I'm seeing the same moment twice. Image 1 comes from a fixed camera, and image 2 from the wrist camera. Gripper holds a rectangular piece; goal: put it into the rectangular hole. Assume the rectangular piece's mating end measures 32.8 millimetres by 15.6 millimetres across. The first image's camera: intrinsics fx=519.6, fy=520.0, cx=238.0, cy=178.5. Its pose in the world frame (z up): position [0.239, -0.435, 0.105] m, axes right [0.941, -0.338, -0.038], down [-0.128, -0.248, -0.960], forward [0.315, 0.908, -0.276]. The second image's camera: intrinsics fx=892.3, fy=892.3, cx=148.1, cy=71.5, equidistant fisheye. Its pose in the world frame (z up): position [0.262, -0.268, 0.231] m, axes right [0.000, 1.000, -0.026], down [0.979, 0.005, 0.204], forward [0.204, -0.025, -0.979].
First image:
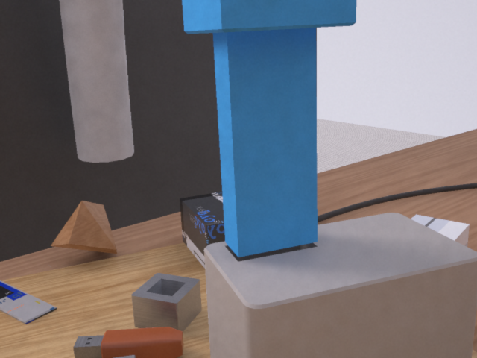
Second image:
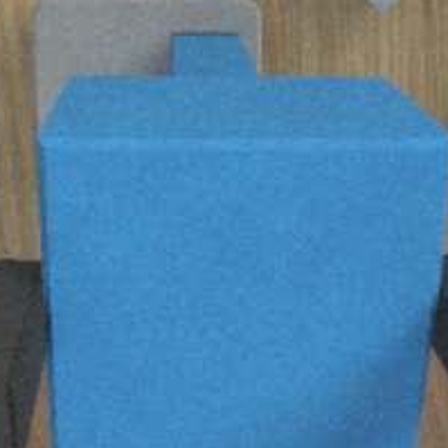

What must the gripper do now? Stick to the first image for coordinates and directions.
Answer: It's lined up and straight, so slide it straight in.
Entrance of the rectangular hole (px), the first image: [270, 246]
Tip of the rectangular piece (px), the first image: [270, 242]
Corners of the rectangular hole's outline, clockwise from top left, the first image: [224, 245], [299, 232], [317, 246], [238, 261]
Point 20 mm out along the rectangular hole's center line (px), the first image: [269, 198]
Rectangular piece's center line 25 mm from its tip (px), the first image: [268, 181]
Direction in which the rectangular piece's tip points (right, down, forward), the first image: [0.05, 0.96, 0.28]
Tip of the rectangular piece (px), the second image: [205, 102]
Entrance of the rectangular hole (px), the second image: [204, 100]
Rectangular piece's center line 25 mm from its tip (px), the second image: [209, 129]
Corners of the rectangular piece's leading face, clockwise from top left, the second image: [172, 34], [239, 35], [236, 168], [172, 168]
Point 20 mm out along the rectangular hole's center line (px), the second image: [207, 122]
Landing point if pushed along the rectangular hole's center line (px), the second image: [205, 101]
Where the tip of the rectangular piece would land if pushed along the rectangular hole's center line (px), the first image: [271, 246]
